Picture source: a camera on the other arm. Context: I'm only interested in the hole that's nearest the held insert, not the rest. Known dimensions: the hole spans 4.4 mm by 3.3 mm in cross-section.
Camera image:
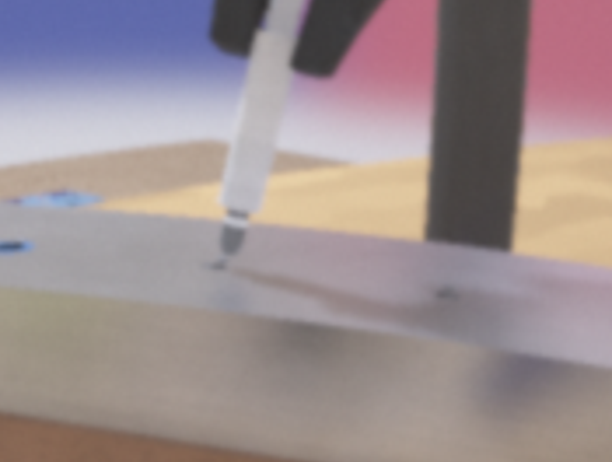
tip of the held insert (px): (228,254)
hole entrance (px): (214,266)
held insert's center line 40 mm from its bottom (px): (283,16)
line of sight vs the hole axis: 76 degrees
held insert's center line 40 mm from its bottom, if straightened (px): (230,8)
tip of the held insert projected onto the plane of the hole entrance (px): (228,268)
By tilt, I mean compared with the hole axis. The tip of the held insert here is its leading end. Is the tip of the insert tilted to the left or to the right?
The tip is tilted to the left.
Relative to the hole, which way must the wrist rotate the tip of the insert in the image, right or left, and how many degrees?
Right, 12 degrees
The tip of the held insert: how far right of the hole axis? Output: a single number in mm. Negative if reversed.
2.3
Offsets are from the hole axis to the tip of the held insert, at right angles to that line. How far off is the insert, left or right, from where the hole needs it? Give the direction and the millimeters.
2.3 mm right
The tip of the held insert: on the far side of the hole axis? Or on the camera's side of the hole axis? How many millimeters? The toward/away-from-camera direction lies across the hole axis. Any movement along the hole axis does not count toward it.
Unclear from this view: probably between 9.0 mm to the camera's side and 1.0 mm to the far side. I'd look again from closer, or from another side.
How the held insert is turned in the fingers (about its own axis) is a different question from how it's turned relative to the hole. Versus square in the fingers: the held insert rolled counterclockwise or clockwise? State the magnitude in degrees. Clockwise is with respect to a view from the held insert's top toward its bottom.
Unclear from this view: probably between 12 degrees clockwise and 57 degrees counterclockwise. I'd look again from closer, or from another side.
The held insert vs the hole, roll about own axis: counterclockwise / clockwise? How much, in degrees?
Unclear from this view: probably between 25 degrees clockwise and 43 degrees counterclockwise. A closer look or another angle would help.
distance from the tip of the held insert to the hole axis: 2.5 mm
